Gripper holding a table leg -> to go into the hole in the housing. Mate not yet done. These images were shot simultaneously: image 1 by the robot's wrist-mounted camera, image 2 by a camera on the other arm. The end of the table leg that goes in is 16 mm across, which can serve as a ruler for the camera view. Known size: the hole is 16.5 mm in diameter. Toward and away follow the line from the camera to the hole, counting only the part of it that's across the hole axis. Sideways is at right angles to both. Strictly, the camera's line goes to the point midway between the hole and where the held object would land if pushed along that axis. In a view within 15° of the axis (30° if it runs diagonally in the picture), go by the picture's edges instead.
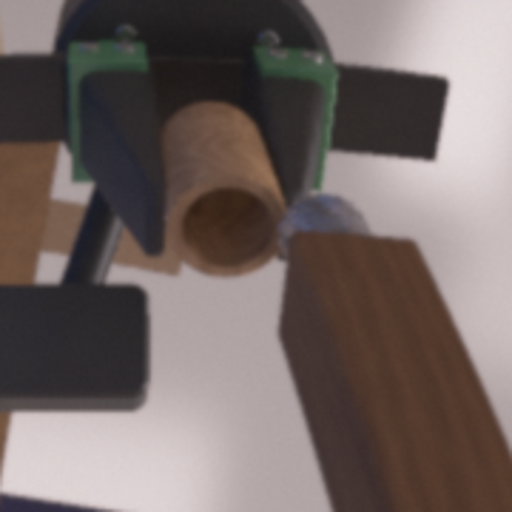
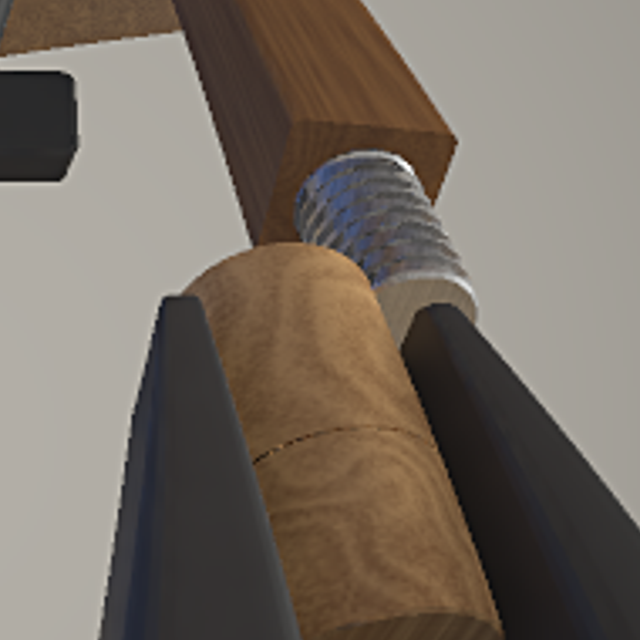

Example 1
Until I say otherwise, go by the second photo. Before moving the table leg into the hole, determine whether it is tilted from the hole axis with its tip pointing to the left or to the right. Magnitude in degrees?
Left, 1 degree

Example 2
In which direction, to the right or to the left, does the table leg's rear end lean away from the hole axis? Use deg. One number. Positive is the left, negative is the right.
-1

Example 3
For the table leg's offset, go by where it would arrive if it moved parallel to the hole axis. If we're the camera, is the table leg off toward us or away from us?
away from us
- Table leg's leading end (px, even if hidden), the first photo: (321, 230)
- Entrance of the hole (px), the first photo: (227, 228)
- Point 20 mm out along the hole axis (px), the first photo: (239, 282)
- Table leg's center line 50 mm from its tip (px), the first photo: (387, 394)
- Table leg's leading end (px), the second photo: (412, 330)
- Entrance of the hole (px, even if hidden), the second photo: (269, 324)
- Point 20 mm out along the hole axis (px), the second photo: (223, 198)
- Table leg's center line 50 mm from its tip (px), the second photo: (292, 68)
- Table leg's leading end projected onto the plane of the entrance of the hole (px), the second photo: (414, 336)
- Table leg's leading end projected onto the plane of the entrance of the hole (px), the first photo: (320, 228)
